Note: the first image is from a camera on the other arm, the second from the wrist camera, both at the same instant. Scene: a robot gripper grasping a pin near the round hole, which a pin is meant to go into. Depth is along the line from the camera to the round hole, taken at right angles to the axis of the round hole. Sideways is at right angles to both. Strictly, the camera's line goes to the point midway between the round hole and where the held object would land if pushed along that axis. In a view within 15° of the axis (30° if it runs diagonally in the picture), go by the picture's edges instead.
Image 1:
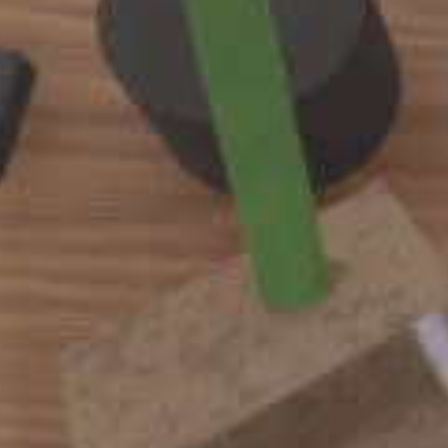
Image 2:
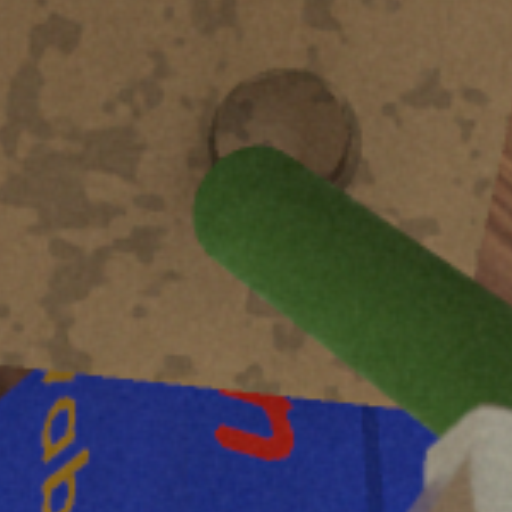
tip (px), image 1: (296, 293)
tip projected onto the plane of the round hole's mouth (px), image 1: (303, 304)
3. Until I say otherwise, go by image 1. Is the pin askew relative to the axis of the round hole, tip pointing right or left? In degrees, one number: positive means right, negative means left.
-17
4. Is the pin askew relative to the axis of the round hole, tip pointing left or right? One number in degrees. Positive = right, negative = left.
-17
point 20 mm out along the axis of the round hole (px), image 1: (232, 160)
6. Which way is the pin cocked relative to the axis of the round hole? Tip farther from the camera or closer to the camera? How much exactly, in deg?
closer, 1°
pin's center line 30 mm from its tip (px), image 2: (469, 366)
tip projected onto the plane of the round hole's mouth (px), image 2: (249, 200)
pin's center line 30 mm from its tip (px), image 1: (243, 73)
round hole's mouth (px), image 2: (286, 144)
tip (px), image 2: (253, 208)
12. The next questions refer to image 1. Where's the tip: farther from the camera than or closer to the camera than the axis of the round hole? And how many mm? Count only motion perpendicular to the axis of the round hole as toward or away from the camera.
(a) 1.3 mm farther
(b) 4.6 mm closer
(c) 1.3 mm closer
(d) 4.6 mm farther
b
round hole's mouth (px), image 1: (309, 283)
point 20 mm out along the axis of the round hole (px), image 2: (342, 238)
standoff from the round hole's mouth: 1.7 mm
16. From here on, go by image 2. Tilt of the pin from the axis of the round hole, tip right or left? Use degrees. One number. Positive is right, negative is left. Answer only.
-14
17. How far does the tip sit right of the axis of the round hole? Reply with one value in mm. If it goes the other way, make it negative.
-4.3
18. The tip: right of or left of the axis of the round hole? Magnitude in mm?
left, 4.3 mm
